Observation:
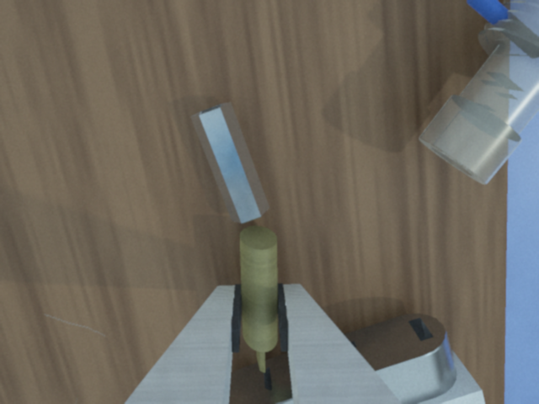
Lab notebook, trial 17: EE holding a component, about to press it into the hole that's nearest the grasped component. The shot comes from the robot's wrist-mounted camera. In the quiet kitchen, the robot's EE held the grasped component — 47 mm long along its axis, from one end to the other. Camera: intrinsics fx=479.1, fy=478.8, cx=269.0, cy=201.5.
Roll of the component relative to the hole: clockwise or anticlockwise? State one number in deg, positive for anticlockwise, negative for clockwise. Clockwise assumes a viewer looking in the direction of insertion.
+6
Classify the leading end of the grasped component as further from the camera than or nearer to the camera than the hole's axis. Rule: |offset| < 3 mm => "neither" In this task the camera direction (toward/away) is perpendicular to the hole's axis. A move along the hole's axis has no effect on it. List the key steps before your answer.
Tip at (260, 363), hole at (267, 379)
Gap along the axis ≈ 5.4 mm
Pushed straight in, it lands at (265, 375)
Its miss has a component of 4.1 px further from the camera
Scale that way ≈ 1.8 px/mm
Offset = 4.1 / 1.8 = 2.3 mm
Answer: neither
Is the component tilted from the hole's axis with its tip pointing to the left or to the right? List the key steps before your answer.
Tip at (260, 363)
30 mm back along its center line: (259, 285)
If it were straight, that would be at (231, 290)
The difference has a component of 28.0 px to the right
At about 3.07 px/mm, that's 28.0 / 3.07 = 9.1 mm
Its rear end leans asin(9.1 / 30) = 18° that way, so its tip points to the left
Answer: left
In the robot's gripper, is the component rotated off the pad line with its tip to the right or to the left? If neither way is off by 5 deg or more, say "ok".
ok
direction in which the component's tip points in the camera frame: [0.01, 0.96, 0.29]
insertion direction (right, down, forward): [0.32, 0.90, 0.30]
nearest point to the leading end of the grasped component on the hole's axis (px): (262, 366)
